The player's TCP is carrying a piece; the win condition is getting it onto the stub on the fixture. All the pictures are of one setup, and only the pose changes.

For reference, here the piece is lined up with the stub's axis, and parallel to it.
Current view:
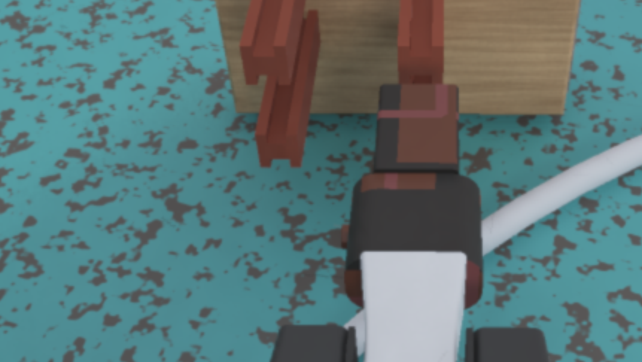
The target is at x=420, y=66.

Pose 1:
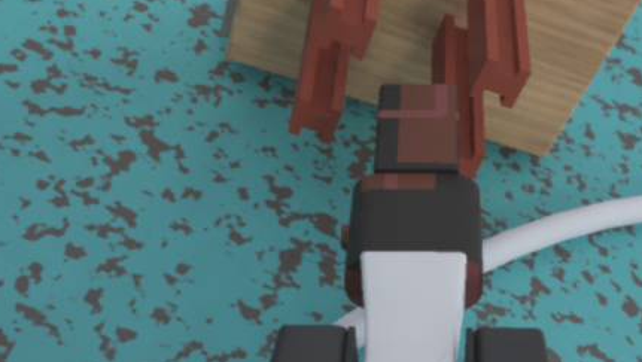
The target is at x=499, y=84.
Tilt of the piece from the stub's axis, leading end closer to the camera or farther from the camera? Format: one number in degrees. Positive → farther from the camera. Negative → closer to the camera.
0
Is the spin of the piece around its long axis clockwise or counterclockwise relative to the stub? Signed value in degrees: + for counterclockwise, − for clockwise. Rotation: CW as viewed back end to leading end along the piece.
21
